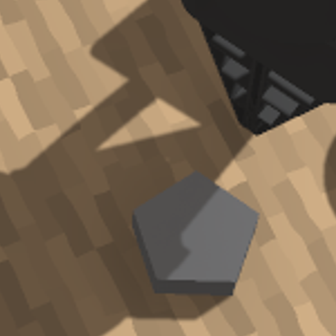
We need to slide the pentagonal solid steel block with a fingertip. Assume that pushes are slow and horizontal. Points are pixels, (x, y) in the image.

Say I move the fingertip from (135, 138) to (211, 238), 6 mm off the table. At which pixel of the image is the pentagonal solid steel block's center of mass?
(194, 238)

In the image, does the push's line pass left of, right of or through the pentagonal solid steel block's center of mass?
Right of it

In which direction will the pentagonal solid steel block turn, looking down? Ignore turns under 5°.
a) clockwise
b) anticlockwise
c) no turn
a
